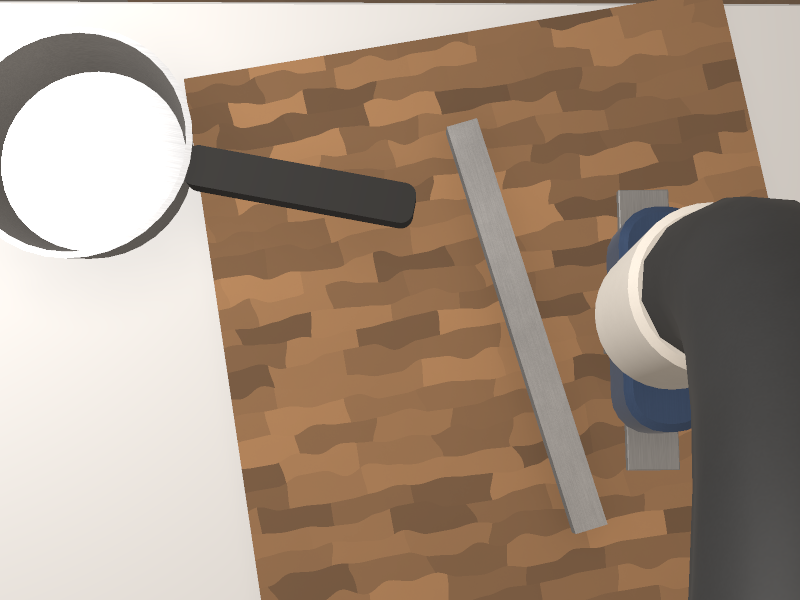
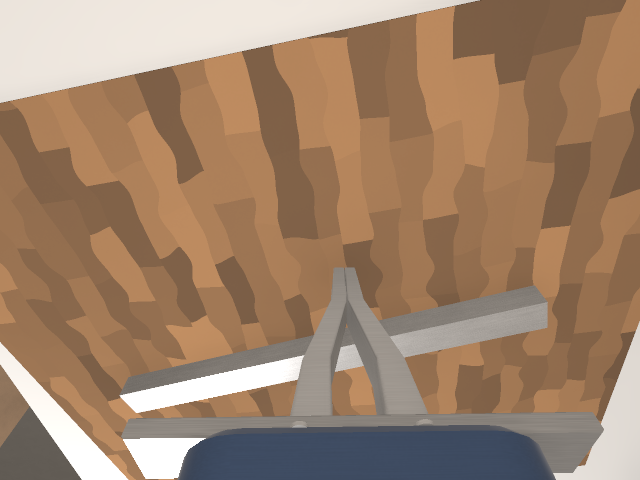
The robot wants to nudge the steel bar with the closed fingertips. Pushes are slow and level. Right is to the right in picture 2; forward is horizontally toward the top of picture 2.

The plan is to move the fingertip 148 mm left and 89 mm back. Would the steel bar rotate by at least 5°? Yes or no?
No

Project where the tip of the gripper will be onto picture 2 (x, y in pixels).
(92, 398)
